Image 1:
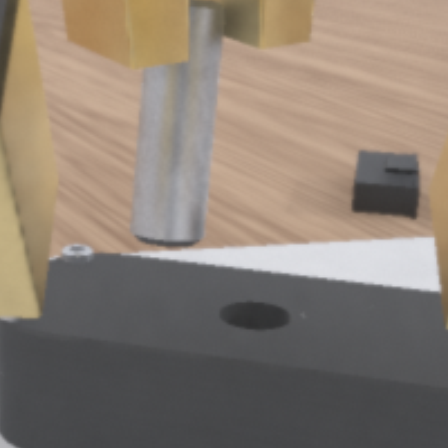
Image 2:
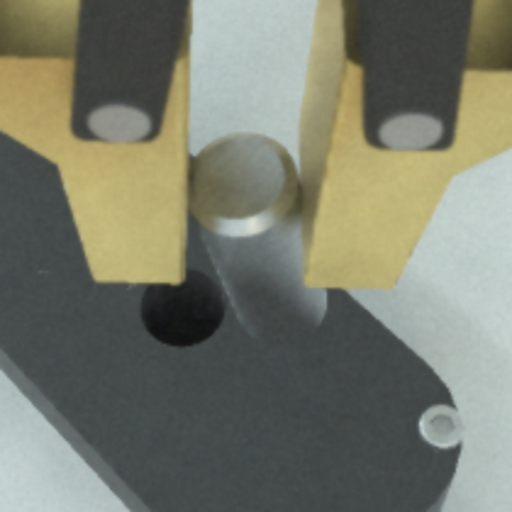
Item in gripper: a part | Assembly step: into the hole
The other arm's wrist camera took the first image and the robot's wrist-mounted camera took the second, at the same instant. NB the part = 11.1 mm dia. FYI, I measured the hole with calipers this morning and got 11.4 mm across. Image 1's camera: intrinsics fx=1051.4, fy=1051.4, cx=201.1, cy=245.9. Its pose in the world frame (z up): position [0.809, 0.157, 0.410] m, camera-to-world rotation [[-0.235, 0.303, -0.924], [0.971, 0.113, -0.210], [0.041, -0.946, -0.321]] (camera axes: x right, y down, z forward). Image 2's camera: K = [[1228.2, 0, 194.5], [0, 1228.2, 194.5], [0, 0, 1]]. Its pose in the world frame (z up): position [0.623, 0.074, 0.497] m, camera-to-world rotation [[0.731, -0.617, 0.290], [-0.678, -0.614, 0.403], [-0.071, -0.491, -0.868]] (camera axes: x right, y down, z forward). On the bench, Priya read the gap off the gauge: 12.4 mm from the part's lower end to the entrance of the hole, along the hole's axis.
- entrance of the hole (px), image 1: (254, 315)
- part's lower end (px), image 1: (166, 240)
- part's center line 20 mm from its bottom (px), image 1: (178, 106)
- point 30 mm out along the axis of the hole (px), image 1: (266, 124)
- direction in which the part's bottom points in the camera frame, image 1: [-0.09, 0.97, 0.20]
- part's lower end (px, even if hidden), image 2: (281, 304)
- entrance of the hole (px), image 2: (182, 307)
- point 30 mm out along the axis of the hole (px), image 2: (161, 195)
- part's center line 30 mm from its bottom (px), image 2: (246, 200)
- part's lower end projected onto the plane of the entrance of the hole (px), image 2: (282, 344)
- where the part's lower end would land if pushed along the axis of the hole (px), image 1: (163, 318)
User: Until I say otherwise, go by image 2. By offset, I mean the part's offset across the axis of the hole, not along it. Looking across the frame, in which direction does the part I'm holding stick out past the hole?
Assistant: To the right.
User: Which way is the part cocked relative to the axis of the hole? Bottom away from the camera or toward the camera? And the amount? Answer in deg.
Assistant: away, 3.5°
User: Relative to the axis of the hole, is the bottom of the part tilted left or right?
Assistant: right
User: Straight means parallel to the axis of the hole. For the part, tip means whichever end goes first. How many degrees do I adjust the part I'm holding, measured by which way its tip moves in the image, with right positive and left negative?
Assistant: -6.6°
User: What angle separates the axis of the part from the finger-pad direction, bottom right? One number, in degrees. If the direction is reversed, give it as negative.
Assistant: 11.2
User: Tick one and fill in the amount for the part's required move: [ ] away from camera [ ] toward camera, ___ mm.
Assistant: Away from camera, 6.8 mm
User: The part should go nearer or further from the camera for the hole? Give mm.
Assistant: Further, 6.8 mm.
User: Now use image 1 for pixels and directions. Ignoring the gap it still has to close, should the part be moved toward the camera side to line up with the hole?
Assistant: No
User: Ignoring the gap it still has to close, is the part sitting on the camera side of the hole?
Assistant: Yes
